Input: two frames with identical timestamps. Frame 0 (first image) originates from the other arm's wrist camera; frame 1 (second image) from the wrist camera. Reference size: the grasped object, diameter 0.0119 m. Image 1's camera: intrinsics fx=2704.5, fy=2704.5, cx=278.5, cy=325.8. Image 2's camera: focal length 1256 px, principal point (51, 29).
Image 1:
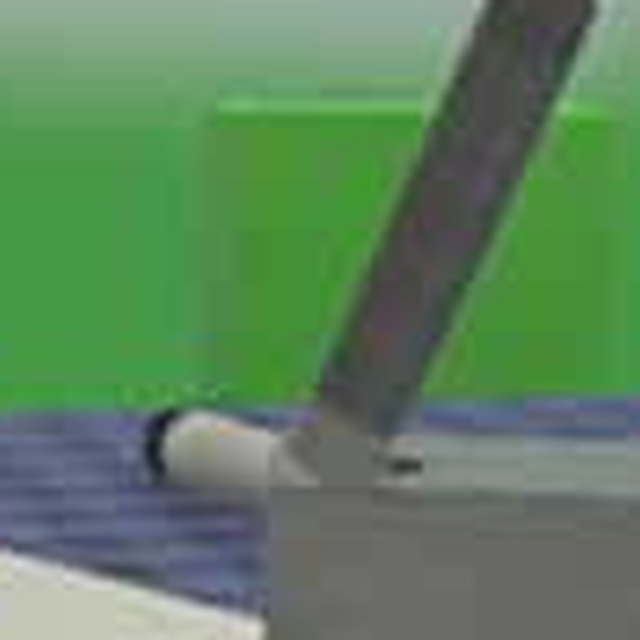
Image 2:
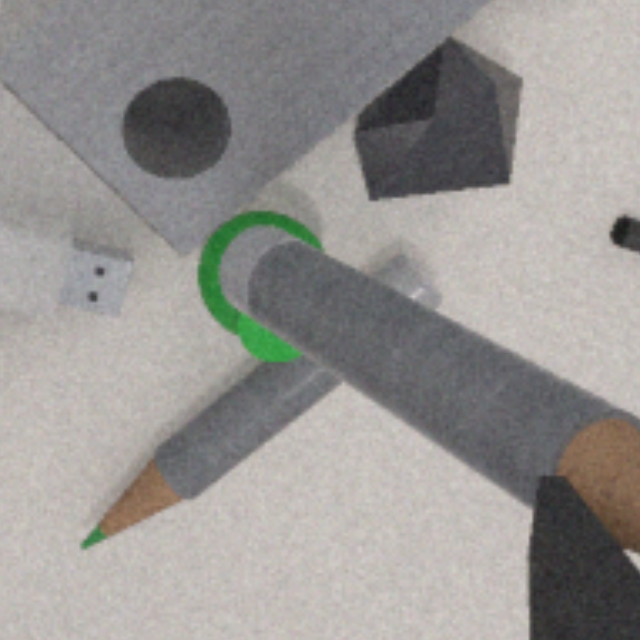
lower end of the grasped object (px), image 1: (327, 471)
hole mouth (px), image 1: (368, 465)
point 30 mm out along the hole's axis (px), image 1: (376, 224)
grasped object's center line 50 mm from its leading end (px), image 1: (506, 82)
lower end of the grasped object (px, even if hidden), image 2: (256, 267)
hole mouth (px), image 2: (176, 129)
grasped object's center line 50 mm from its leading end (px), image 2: (509, 419)
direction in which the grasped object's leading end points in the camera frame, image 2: [-0.33, -0.11, 0.94]
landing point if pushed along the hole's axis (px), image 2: (253, 256)
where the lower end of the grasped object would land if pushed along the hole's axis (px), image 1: (327, 496)
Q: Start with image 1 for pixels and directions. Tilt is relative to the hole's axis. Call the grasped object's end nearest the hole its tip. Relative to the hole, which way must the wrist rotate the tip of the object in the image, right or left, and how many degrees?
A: Right, 22 degrees
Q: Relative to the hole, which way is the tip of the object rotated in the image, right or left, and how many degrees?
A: Left, 22 degrees
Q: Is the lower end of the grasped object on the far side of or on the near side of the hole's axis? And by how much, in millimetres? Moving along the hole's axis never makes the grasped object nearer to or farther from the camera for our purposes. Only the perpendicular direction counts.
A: near side, 20.8 mm
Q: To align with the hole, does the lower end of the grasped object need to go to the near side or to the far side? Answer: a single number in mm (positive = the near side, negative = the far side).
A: -20.8
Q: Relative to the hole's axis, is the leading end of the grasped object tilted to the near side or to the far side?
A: far side
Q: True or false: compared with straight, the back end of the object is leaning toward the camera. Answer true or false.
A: true
